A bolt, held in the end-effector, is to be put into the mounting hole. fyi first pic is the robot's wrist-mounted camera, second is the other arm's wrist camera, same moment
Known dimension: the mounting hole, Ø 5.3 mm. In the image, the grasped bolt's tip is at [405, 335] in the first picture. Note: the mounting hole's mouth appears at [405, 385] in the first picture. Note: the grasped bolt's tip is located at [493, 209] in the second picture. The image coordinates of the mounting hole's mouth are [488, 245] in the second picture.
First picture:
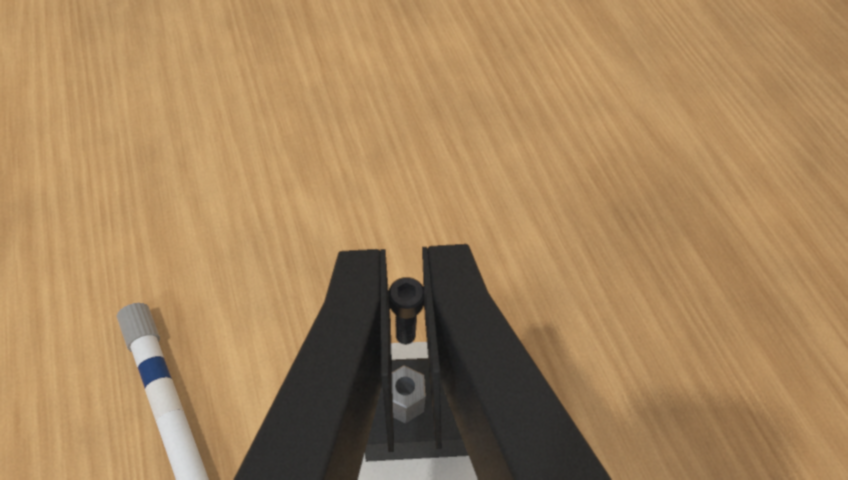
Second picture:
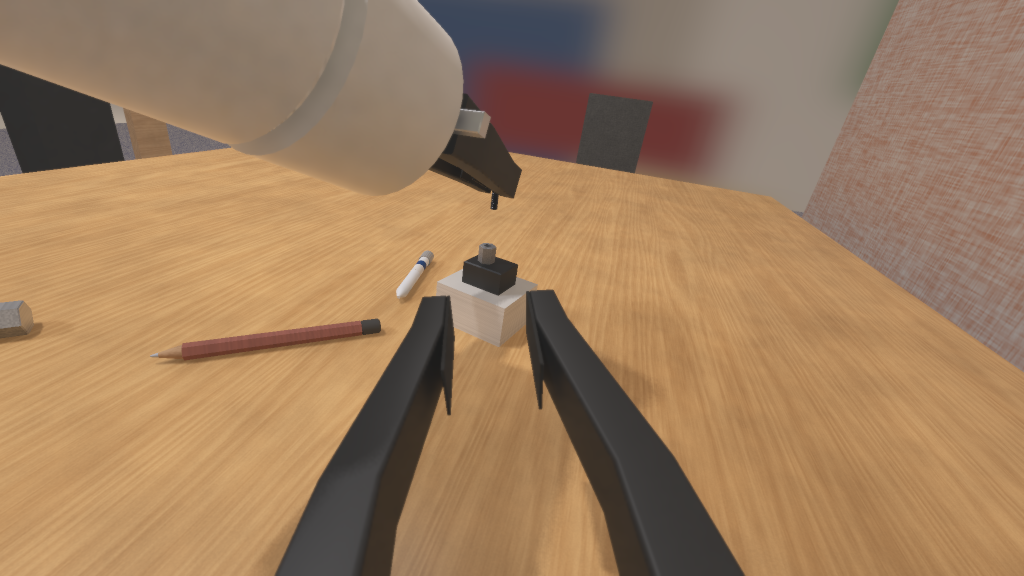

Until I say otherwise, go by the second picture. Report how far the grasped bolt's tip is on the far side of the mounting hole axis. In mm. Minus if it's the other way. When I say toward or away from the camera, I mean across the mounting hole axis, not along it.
+2.1
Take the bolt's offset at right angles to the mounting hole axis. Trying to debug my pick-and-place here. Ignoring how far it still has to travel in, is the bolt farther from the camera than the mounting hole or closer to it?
Farther
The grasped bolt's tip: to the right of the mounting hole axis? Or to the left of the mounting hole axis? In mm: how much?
right, 0.9 mm
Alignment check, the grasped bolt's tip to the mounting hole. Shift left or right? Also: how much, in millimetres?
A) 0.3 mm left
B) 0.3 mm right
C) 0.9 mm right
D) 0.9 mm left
D
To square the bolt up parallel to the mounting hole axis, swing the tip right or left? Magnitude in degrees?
left, 0.7°
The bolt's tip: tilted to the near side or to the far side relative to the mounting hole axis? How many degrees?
far side, 0.3°
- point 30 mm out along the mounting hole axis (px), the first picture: [407, 336]
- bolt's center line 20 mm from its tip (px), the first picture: [406, 295]
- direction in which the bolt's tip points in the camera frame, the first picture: [-0.03, 0.55, 0.83]
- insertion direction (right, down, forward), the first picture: [-0.04, 0.56, 0.83]
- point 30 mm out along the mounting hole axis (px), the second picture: [493, 203]
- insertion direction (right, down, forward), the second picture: [-0.12, 0.89, 0.43]
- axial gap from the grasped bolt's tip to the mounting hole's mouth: 25.6 mm
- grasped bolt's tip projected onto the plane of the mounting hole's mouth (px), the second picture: [489, 244]
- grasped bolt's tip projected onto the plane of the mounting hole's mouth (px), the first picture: [403, 378]
